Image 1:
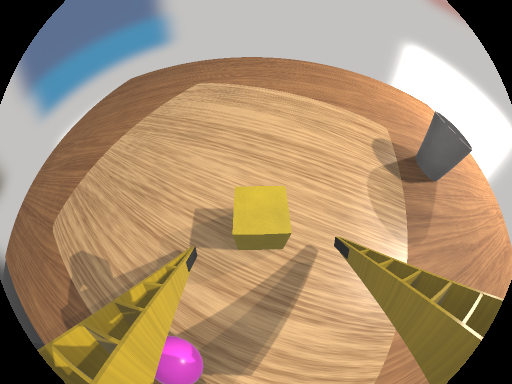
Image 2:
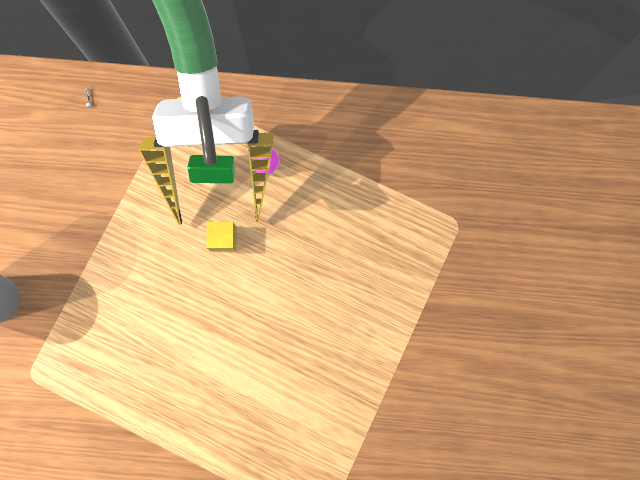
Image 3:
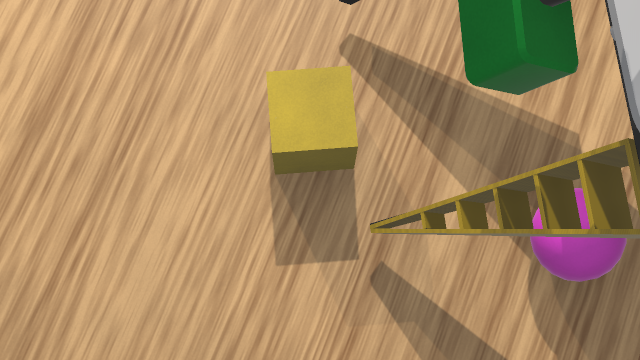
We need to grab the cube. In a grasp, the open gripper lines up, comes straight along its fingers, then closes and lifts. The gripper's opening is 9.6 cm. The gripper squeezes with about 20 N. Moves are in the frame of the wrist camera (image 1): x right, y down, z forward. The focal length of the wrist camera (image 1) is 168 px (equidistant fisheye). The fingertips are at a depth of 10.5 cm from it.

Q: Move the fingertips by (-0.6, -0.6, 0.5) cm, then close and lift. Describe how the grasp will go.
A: It's held firmly, and lifts cleanly.

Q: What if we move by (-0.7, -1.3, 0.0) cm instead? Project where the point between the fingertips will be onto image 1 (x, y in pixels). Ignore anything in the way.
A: (257, 230)

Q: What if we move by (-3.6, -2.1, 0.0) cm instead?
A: (212, 217)

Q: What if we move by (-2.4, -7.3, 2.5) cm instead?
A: (235, 148)

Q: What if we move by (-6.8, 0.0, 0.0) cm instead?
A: (171, 244)
